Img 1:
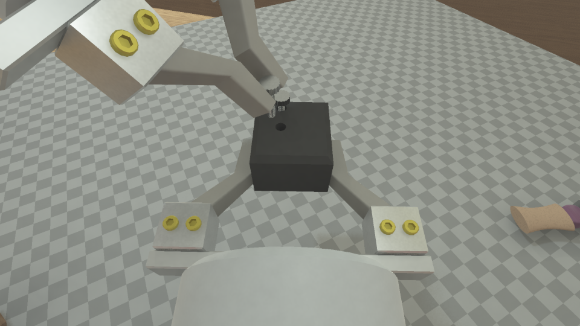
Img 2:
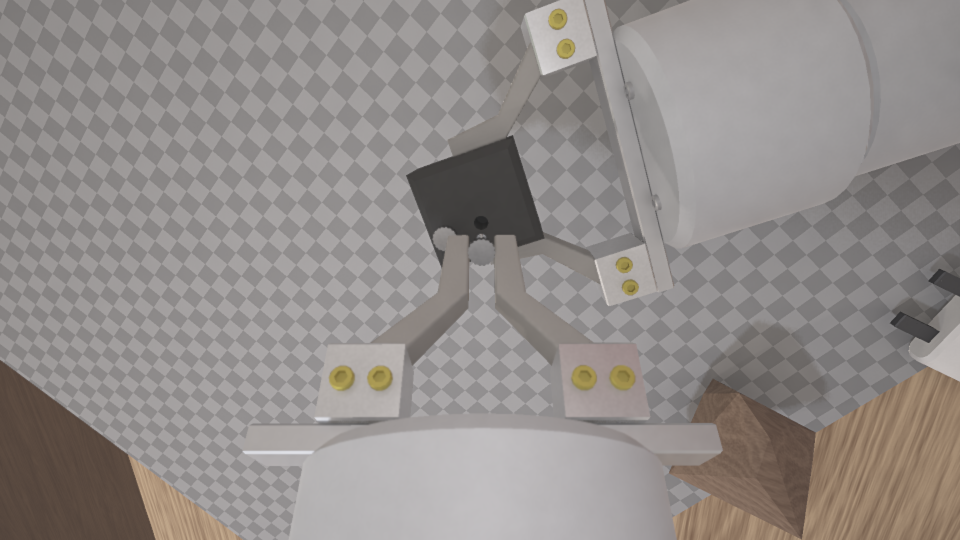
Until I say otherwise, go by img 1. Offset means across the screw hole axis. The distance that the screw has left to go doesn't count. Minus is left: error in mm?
-3.3 mm

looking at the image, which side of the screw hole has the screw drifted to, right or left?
left

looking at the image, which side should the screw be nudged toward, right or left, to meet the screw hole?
right

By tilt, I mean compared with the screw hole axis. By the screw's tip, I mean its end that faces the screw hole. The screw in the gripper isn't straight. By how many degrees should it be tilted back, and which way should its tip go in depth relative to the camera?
3.9°, tip toward the camera

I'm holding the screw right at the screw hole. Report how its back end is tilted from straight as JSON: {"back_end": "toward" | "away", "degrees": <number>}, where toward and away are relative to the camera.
{"back_end": "toward", "degrees": 3.9}

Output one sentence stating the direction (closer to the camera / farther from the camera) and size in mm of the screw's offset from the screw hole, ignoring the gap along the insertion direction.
The screw is 0.9 mm farther from the camera.

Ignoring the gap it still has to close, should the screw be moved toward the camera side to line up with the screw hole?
Yes
